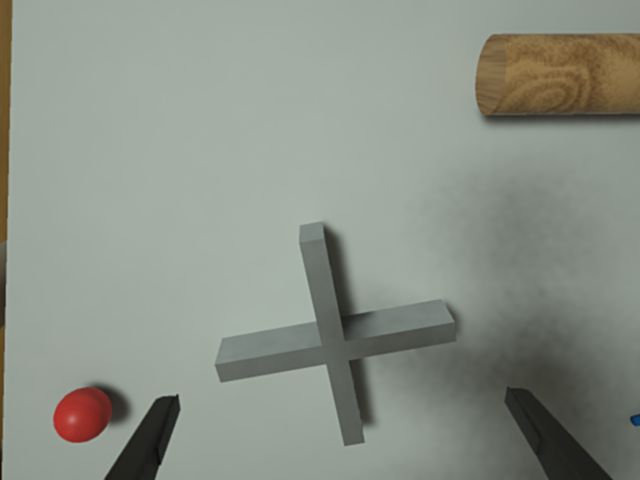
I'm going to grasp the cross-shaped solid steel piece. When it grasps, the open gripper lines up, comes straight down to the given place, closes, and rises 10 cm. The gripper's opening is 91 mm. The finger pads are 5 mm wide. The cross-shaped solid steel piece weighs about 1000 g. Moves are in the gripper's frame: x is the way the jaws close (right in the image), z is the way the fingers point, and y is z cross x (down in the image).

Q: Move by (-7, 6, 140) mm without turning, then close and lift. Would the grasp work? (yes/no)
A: no

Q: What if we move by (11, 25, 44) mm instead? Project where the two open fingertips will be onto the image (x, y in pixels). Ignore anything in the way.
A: (245, 371) and (477, 366)

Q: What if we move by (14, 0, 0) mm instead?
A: (230, 400) and (554, 393)

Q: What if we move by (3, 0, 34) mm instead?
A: (214, 332) and (474, 327)

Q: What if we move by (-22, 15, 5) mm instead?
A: (114, 432) and (417, 425)

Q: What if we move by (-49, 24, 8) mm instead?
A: (34, 449) and (328, 441)

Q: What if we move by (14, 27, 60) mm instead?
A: (257, 351) and (469, 347)

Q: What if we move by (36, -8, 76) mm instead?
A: (307, 259) and (516, 256)
